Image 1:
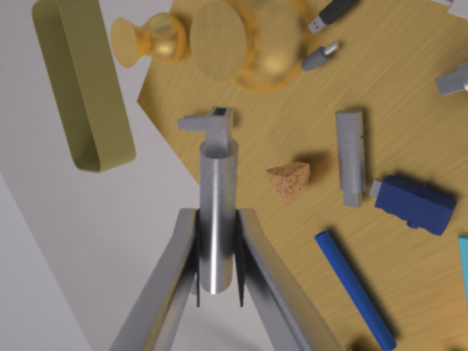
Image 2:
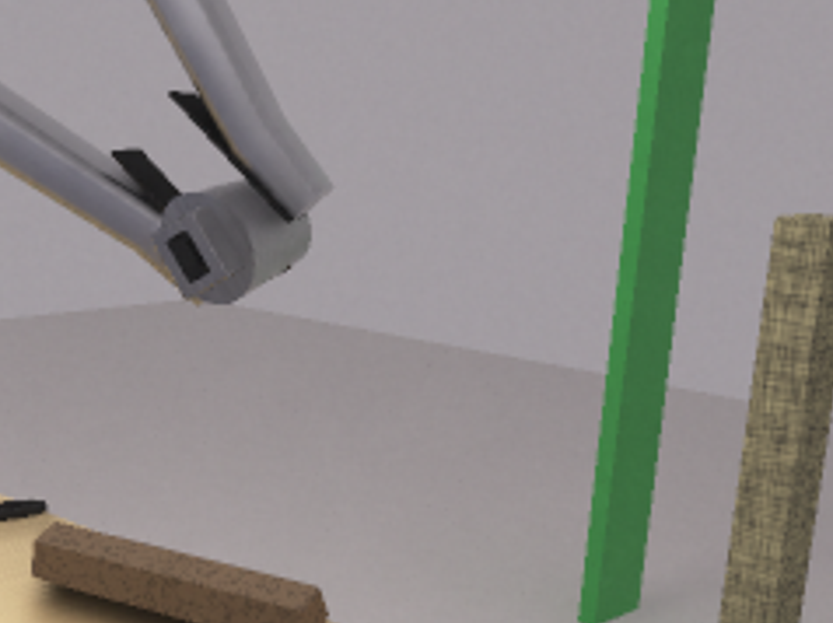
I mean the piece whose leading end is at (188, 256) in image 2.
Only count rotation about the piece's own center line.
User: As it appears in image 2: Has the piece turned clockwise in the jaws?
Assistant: Yes
